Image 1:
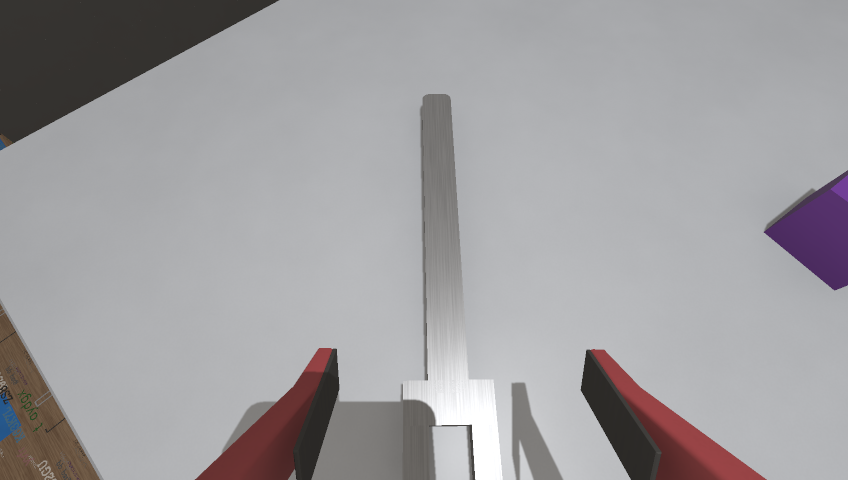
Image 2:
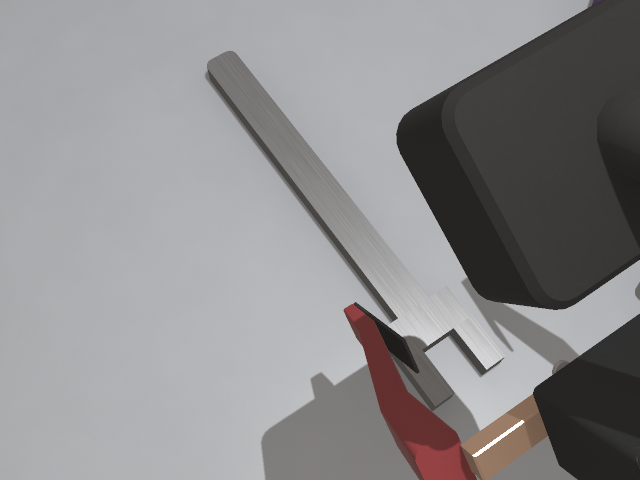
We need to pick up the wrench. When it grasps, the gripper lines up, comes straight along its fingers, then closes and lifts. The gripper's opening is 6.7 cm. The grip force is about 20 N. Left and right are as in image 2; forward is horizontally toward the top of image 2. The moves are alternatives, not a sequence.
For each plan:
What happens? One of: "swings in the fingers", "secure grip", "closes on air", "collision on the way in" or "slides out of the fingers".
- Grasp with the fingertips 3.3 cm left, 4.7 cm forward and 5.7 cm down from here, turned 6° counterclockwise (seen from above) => secure grip
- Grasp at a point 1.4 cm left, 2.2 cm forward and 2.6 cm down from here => closes on air
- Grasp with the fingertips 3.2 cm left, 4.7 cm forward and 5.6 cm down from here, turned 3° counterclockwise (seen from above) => secure grip
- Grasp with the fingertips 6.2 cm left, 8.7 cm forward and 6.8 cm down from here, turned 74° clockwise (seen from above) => collision on the way in
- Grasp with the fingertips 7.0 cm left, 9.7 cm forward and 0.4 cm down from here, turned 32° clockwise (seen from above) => closes on air
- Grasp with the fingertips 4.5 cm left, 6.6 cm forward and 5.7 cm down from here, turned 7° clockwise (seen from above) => secure grip
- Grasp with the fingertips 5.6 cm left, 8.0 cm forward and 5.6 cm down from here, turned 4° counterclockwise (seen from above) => secure grip
